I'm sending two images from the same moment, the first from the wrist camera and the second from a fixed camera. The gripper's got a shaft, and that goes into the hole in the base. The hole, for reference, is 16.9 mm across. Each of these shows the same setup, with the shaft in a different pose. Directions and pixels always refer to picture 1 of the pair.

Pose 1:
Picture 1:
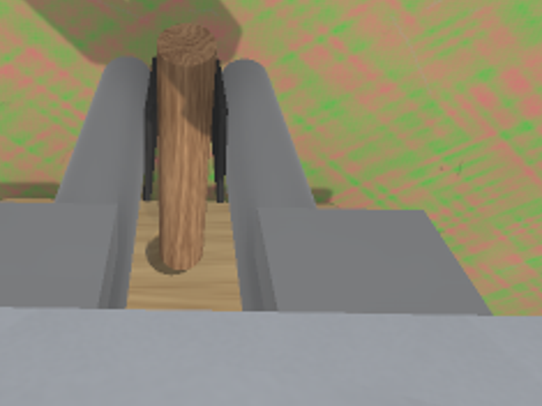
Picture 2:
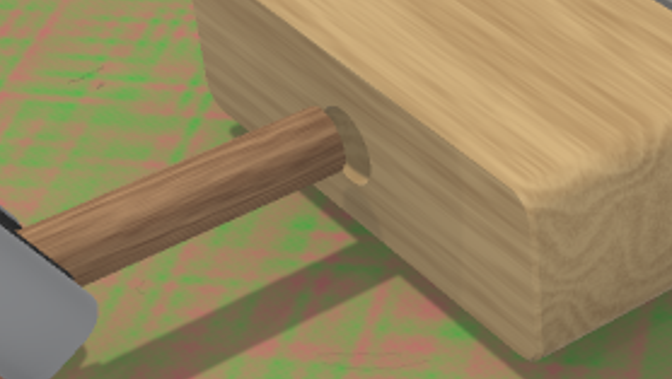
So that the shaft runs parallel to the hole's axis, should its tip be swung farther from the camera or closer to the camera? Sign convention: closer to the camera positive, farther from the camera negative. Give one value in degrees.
0.5

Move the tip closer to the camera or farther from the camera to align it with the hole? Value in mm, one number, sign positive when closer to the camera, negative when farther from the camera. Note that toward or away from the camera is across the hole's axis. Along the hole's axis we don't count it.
-1
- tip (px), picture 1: (181, 249)

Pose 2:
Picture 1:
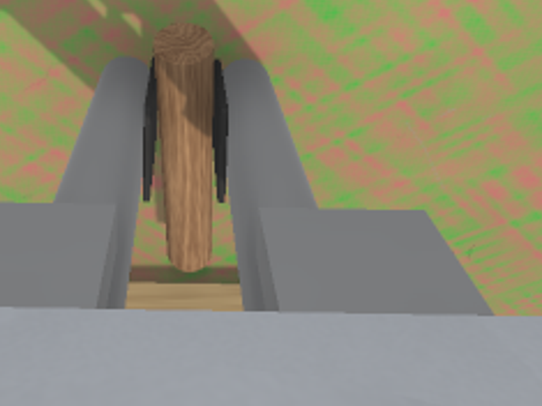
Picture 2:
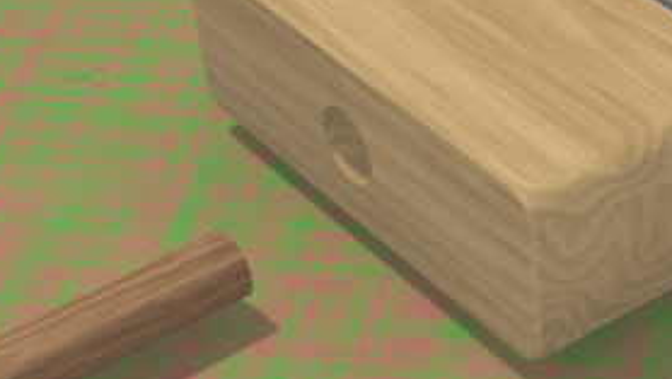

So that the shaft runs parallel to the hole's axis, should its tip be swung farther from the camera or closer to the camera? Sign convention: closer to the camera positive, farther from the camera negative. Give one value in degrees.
0.1

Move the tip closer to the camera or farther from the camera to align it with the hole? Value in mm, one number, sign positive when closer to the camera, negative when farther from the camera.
14
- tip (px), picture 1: (189, 251)

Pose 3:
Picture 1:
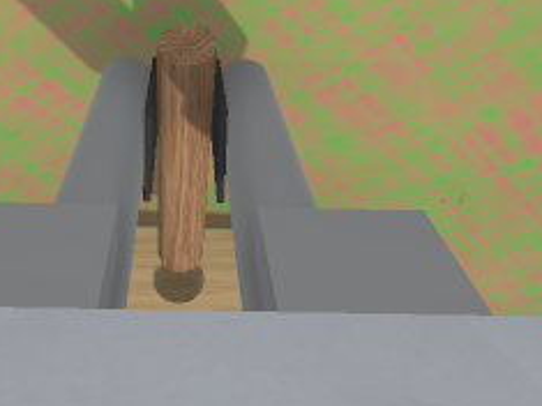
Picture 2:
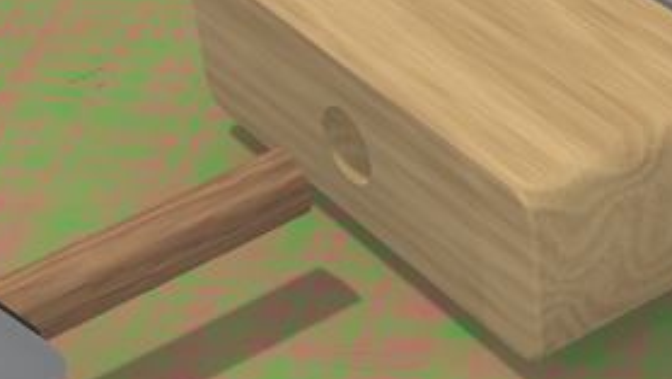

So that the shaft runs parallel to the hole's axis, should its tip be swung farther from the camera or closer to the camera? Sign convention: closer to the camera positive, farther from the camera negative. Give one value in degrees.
-0.3

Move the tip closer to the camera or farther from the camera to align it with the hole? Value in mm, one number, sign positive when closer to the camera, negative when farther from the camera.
2
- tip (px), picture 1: (180, 251)

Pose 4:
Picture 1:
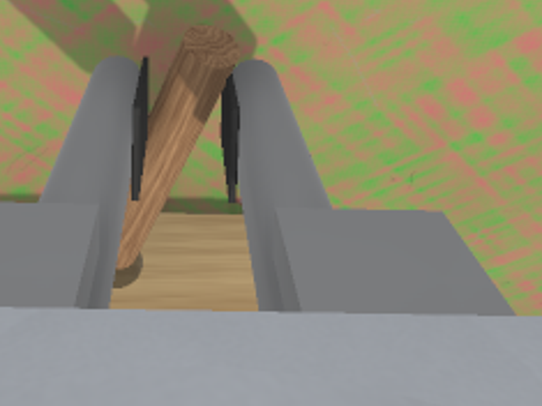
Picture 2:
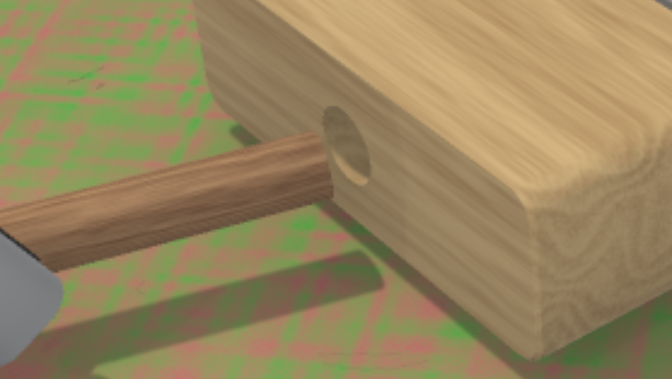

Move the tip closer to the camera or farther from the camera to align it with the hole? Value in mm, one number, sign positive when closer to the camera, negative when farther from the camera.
2
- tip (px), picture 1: (116, 248)
